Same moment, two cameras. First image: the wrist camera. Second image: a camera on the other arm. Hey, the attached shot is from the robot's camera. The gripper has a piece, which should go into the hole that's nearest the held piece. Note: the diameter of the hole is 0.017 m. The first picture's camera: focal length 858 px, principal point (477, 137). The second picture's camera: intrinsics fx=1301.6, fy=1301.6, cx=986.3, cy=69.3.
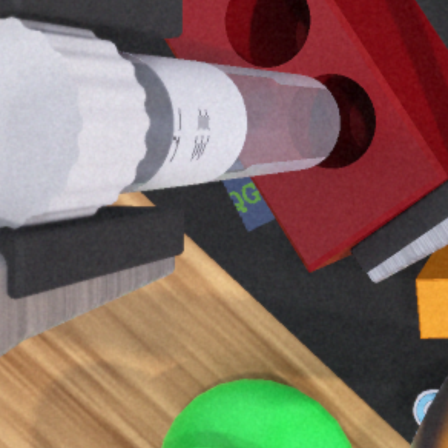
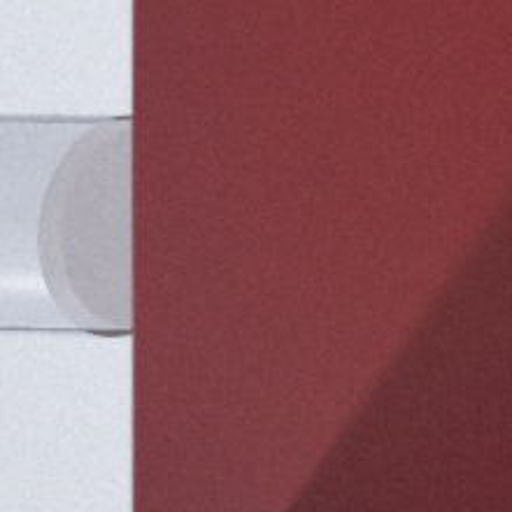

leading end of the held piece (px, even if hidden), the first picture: (297, 122)
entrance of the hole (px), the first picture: (331, 121)
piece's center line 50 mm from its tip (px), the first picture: (109, 122)
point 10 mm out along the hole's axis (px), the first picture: (307, 122)
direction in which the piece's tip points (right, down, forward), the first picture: [0.22, -0.02, 0.98]
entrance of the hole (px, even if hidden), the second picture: (255, 243)
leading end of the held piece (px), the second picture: (141, 225)
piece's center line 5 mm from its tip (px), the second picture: (77, 224)
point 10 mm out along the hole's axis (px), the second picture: (125, 241)
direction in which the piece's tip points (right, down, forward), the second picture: [0.99, 0.00, -0.10]
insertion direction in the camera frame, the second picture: [0.99, 0.00, -0.12]
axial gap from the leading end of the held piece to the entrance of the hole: 10.0 mm
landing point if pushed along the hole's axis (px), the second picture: (269, 227)
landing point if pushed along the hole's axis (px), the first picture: (322, 121)
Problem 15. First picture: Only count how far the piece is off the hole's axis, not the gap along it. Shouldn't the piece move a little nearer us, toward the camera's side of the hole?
Yes
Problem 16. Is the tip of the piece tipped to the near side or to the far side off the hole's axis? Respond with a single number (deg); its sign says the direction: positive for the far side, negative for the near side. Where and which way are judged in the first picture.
1
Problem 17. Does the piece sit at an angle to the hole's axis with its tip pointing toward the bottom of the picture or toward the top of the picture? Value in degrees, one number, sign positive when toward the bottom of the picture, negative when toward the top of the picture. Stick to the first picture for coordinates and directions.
1
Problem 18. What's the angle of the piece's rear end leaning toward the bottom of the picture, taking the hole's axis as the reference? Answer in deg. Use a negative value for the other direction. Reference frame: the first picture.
-1
